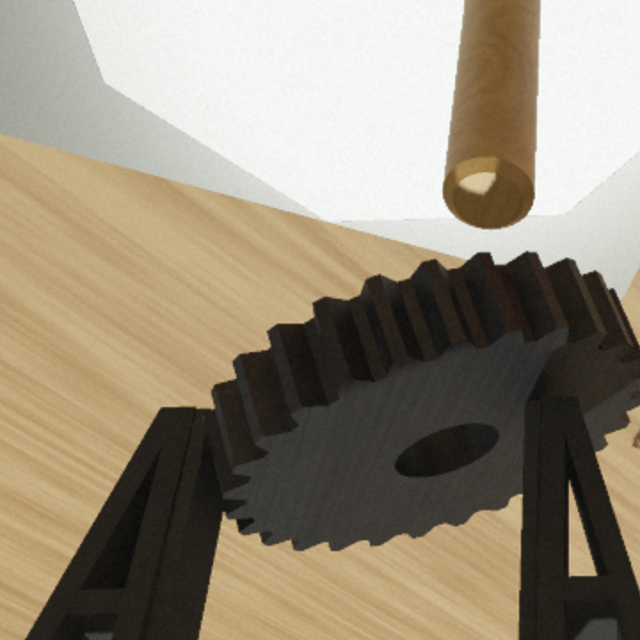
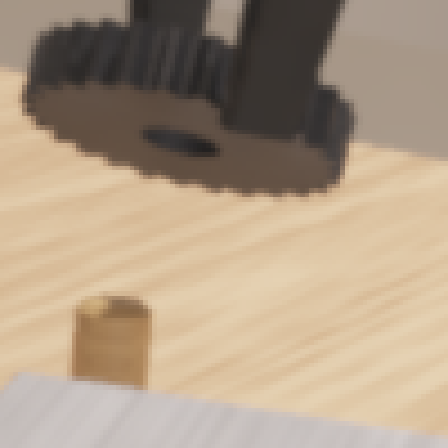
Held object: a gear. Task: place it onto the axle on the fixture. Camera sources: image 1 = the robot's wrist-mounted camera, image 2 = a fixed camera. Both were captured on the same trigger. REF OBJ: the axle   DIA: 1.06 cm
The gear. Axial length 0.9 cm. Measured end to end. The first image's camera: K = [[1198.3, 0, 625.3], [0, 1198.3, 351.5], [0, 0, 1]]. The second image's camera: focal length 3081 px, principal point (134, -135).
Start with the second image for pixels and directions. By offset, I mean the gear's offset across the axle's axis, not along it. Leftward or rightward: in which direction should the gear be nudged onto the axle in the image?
Leftward

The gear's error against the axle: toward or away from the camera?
Toward

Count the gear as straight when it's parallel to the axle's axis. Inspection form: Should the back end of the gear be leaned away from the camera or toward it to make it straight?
The back end should be leaned 25° toward the camera.

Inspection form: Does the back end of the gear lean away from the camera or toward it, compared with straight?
The back end leans 25° away from the camera.

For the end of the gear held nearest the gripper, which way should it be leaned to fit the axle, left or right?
left
